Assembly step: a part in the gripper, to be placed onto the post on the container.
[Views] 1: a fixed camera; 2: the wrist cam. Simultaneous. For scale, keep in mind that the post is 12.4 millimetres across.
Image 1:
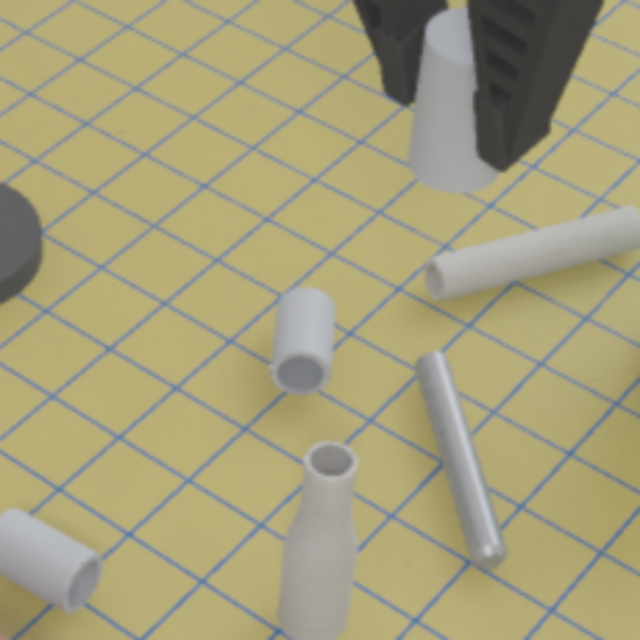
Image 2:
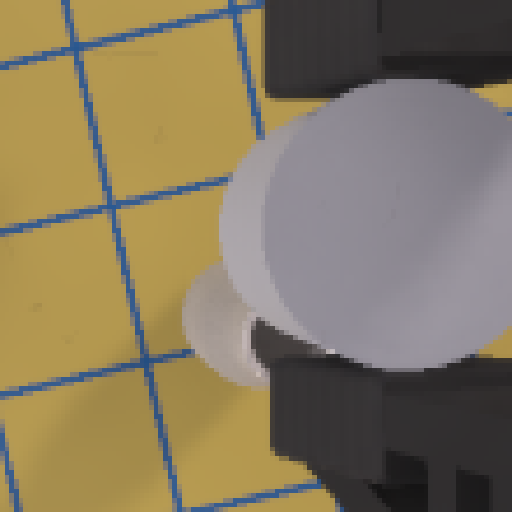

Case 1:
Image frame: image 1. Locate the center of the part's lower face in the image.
(453, 164)
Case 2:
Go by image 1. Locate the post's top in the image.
(331, 460)
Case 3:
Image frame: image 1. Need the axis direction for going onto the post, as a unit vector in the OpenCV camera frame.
[0.00, 0.58, 0.81]
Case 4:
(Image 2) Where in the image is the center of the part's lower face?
(334, 228)
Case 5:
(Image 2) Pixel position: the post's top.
(291, 338)
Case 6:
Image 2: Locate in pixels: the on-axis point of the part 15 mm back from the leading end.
(370, 226)
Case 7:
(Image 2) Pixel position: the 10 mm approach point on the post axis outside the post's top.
(302, 343)
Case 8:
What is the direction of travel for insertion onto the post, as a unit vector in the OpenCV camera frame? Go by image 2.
[0.03, -0.11, 0.99]
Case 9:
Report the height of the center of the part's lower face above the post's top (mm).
88
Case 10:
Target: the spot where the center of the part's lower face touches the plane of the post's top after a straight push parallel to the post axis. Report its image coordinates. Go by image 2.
(221, 230)
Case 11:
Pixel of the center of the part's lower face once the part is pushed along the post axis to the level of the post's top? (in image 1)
(399, 477)
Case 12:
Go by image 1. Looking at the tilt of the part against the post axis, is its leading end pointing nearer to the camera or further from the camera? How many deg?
0°
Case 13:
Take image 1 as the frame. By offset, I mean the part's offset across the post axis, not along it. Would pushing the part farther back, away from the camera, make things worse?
No
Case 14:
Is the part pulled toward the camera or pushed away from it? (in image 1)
pulled
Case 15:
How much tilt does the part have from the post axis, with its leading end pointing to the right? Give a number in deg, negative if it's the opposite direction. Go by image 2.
0
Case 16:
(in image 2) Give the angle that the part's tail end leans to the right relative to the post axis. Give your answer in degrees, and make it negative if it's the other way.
0
